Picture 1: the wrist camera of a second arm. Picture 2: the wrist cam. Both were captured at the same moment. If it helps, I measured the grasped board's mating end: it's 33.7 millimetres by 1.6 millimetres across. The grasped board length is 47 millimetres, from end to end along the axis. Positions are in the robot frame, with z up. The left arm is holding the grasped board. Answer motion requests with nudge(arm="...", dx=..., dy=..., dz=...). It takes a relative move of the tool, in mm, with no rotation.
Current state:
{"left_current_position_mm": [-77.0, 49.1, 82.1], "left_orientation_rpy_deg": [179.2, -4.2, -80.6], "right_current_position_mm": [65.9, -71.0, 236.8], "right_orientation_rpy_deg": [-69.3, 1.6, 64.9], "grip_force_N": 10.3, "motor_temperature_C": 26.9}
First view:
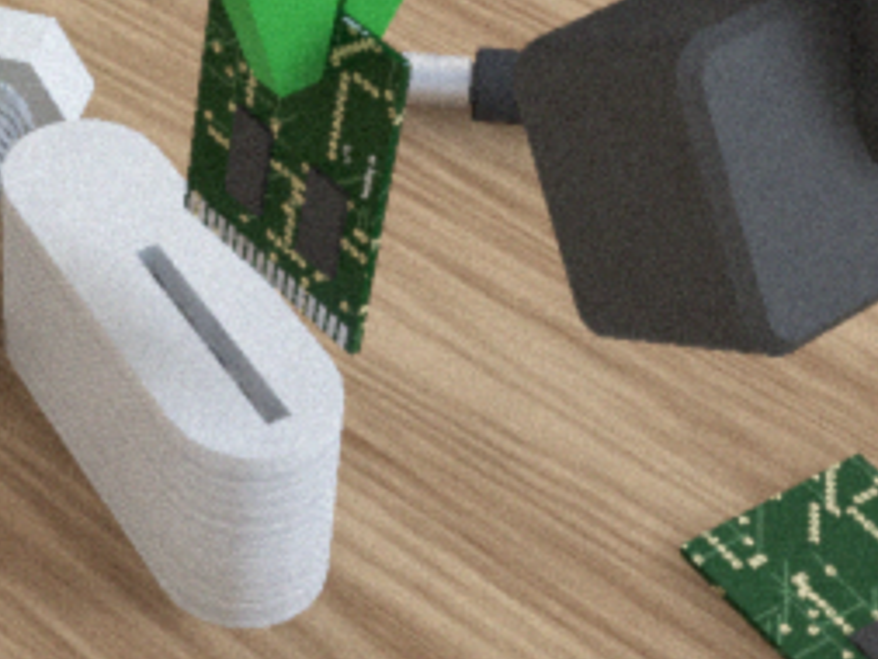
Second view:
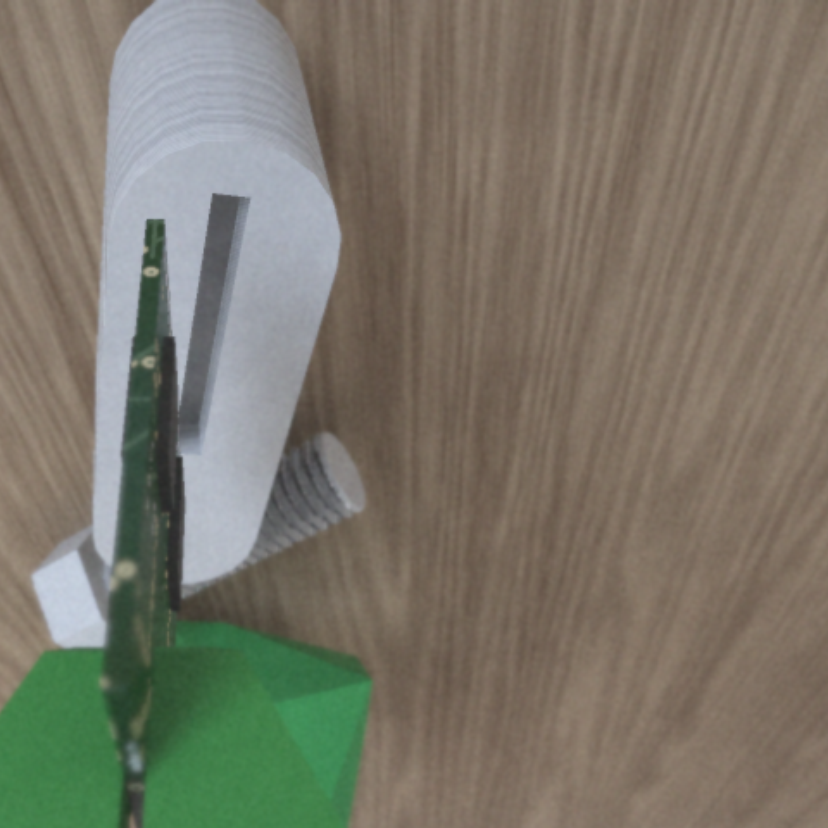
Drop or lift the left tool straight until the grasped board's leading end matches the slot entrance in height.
nudge(arm="left", dx=0.0, dy=0.0, dz=-11.9)
